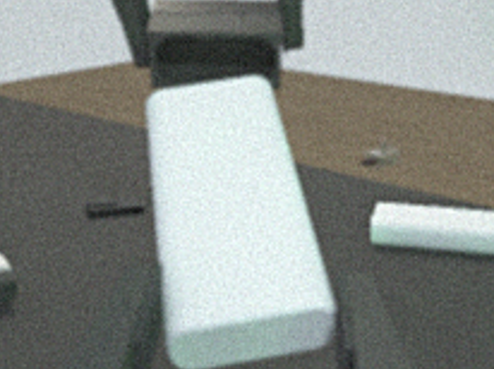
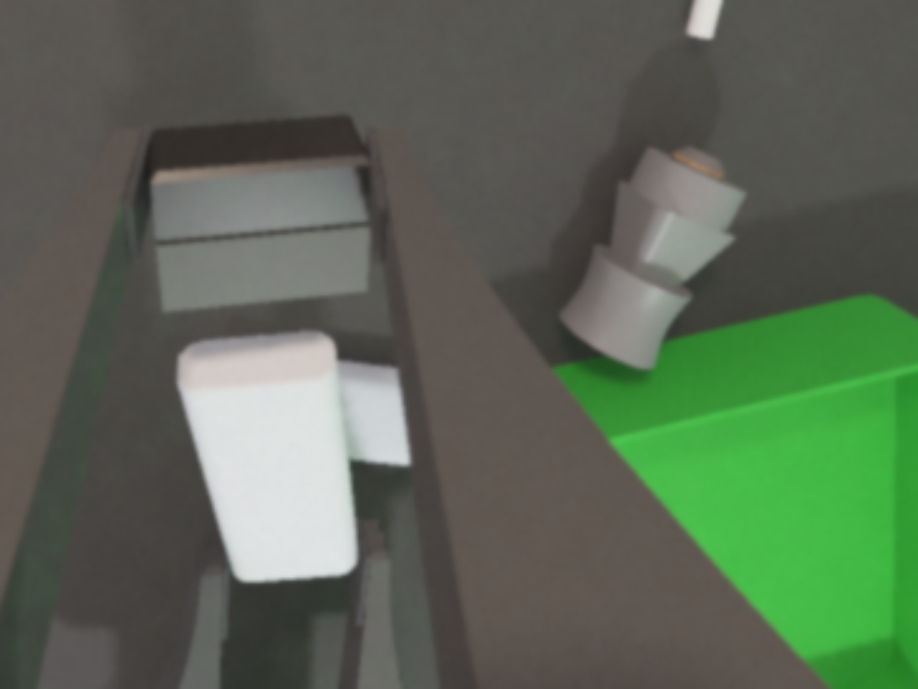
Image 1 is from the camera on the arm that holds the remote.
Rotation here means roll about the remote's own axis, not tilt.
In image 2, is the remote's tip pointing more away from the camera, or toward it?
Toward
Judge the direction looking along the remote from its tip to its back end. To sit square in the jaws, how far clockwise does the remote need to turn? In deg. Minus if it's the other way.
-5.8
